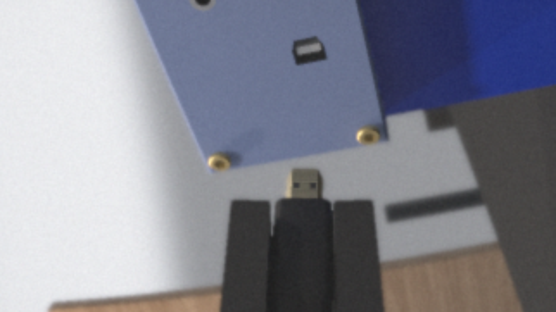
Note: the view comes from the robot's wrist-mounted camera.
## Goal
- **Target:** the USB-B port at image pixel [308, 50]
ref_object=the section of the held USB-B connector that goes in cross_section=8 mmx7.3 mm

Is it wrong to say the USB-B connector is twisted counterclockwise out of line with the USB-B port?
Yes
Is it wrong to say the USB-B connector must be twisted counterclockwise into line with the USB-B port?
No
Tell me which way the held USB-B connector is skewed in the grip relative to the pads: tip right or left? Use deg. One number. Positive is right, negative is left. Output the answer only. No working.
2
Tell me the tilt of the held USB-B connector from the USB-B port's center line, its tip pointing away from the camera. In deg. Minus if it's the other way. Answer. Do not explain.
2
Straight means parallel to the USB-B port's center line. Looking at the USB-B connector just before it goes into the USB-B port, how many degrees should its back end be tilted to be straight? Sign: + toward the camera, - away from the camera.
-2°
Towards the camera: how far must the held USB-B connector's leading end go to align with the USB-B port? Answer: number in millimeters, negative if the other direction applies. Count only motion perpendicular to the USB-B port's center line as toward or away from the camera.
8
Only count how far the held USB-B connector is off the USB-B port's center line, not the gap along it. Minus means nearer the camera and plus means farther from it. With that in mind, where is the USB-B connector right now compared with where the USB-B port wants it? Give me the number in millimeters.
+8 mm
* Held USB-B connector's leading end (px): [305, 179]
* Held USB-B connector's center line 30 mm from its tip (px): [301, 286]
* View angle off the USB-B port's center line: 34°
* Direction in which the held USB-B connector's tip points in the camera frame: [0.03, -0.58, 0.81]
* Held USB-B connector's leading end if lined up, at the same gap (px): [309, 152]
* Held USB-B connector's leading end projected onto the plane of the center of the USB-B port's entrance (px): [304, 76]
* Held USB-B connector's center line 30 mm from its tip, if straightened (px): [305, 289]
